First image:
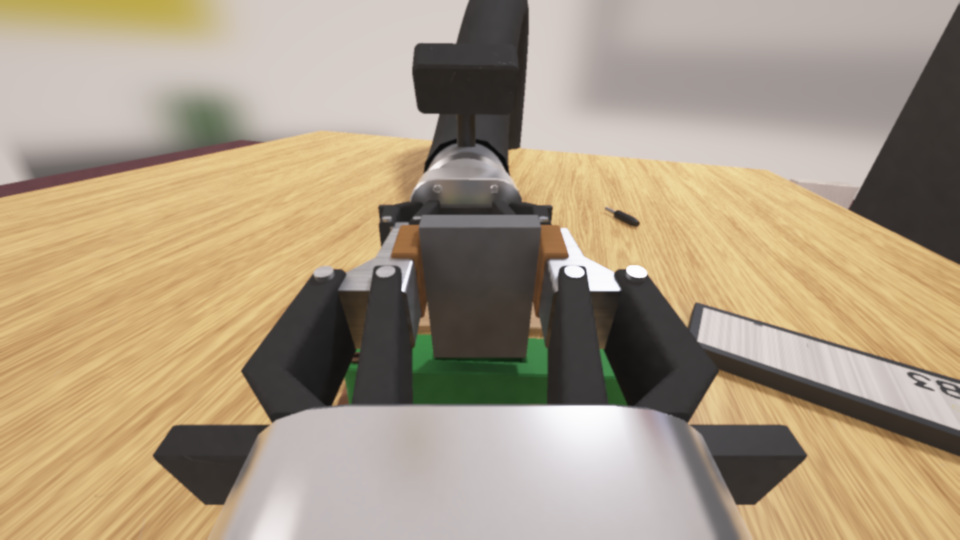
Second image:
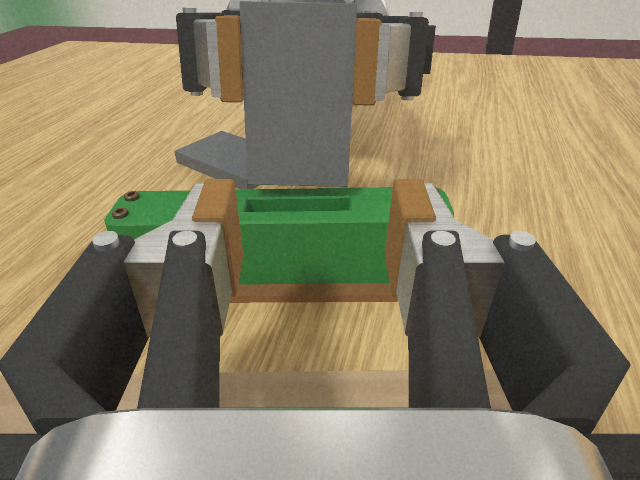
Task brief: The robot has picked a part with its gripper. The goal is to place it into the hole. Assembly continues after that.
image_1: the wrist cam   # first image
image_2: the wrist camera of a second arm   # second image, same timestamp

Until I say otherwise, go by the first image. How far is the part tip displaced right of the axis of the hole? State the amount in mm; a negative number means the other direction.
0.0

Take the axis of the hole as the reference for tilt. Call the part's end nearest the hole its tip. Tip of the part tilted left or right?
Right

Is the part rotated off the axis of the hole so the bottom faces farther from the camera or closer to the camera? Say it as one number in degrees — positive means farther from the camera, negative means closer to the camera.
9.7

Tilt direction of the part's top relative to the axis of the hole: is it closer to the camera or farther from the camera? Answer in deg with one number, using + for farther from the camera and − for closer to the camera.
-9.7

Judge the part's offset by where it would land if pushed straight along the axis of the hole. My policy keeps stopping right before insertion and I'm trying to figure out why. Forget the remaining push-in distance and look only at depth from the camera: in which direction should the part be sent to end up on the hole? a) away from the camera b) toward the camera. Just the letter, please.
a

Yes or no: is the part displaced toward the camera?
Yes

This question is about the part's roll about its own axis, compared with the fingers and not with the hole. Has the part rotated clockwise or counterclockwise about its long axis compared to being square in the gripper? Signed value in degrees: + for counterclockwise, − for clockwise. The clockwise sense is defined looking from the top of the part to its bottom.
0.0
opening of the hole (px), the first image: (479, 352)
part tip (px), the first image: (479, 350)
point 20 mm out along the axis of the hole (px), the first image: (482, 310)
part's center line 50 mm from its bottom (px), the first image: (479, 236)
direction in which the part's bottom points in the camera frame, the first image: [0.00, 0.79, 0.61]
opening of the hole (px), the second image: (297, 203)
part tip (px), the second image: (298, 182)
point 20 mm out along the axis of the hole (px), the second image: (294, 149)
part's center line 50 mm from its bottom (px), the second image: (298, 21)
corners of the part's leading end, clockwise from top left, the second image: (250, 178), (347, 180), (348, 187), (247, 184)
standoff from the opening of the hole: 5.4 mm
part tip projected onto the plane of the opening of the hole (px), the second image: (299, 196)
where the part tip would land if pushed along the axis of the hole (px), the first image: (479, 361)
